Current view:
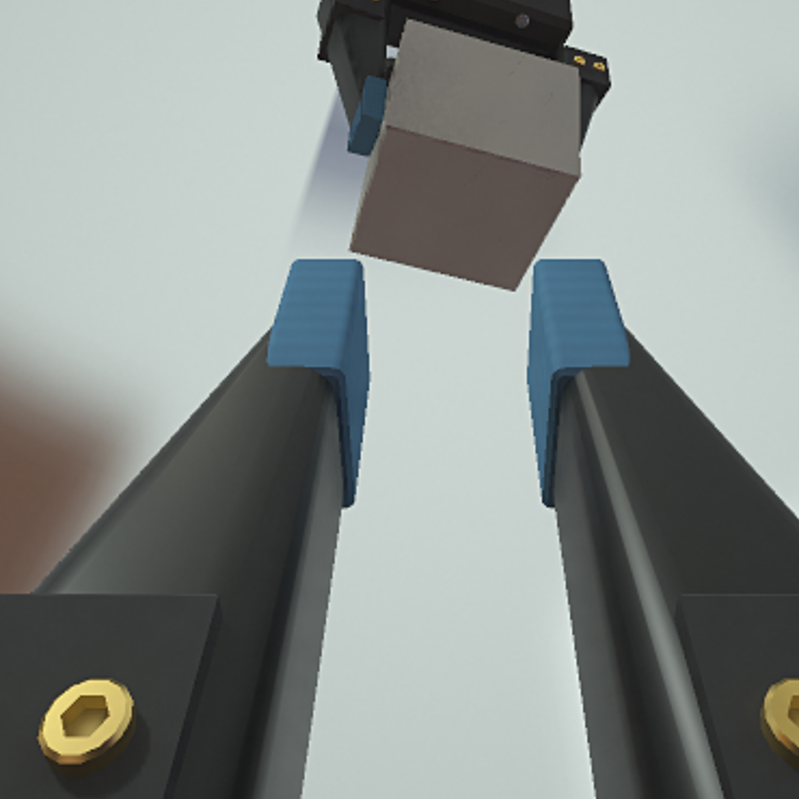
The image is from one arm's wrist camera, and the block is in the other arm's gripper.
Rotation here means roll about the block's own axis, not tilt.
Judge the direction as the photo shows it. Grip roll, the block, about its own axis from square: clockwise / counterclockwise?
Counterclockwise

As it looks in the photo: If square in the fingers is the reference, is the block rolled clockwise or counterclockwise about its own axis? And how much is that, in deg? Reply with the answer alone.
Counterclockwise, 4°
